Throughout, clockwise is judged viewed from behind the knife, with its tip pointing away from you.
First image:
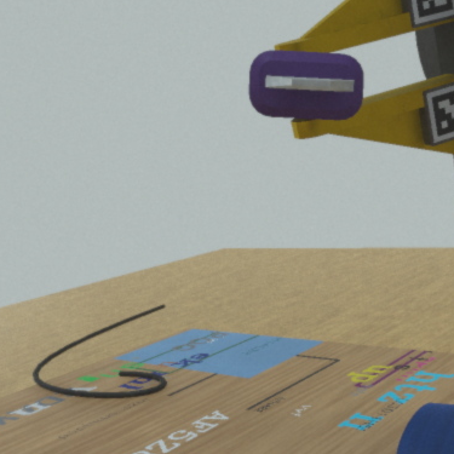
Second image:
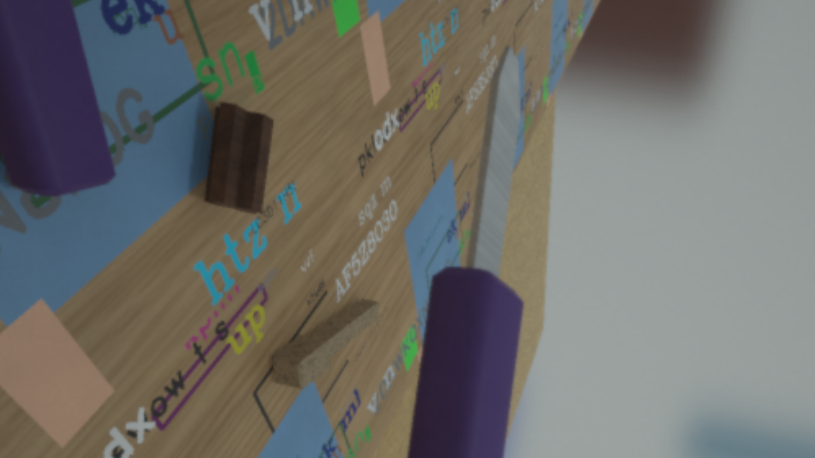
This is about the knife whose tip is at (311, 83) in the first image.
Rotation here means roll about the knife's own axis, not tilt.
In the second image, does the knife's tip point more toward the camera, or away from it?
Away
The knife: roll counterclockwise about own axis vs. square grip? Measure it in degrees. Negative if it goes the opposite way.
15
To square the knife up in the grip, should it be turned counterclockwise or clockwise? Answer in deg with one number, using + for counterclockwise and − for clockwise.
-15
